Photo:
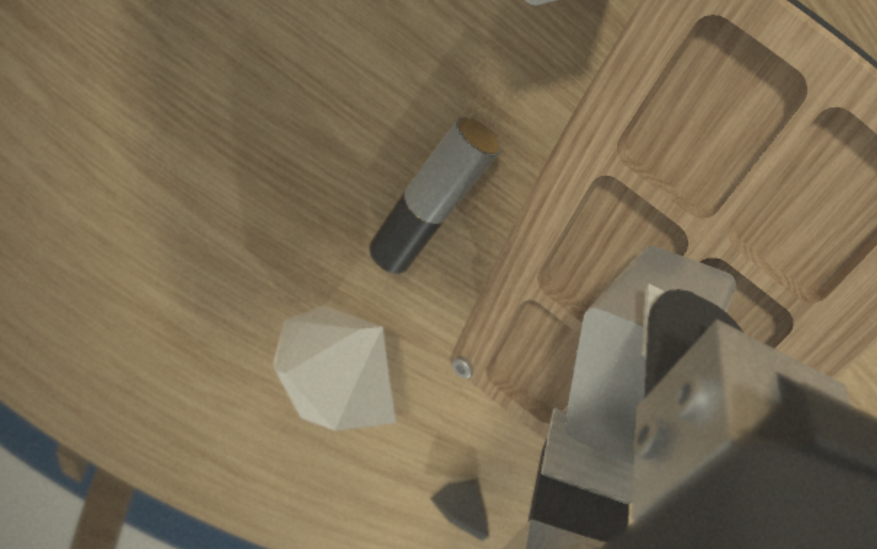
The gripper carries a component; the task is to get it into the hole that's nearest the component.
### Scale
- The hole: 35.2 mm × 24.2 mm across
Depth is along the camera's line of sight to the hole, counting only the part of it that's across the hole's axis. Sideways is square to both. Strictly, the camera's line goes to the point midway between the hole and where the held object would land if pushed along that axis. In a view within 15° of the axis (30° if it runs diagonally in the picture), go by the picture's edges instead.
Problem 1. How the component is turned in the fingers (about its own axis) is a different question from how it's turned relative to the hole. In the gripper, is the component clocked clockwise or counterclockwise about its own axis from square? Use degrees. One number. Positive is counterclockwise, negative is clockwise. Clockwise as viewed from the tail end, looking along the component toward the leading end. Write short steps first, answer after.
Across its leading end, its midline runs from (628, 305) to (717, 339)
Square in the fingers, that would run from (633, 292) to (710, 350)
So it's rolled about 20° counterclockwise
=> 20
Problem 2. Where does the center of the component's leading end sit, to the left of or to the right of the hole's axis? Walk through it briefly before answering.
Leading end at (672, 322), hole at (707, 339)
Gap along the axis ≈ 0.7 mm
Pushed straight in, it lands at (672, 320)
Its miss has a component of 39.6 px left
Scale that way ≈ 4.56 px/mm
Offset = 39.6 / 4.56 = 8.7 mm
=> Left
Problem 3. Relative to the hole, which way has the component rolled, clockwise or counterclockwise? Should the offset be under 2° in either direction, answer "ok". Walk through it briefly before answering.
Across its leading end, its midline runs from (628, 305) to (717, 339)
Matched to the hole, that would run from (633, 292) to (709, 350)
So it's rolled about 20° counterclockwise
=> Counterclockwise
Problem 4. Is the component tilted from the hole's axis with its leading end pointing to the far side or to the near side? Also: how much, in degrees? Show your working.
If it were straight, the component would be seen about 34° from end-on
It's seen about 34° from end-on
Its tail end leans 34 - 34 = 0°
=> 0°
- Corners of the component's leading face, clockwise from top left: (643, 241), (739, 276), (697, 392), (615, 360)
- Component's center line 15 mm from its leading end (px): (650, 358)
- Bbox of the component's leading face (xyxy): [615, 241, 739, 392]
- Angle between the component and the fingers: 20°
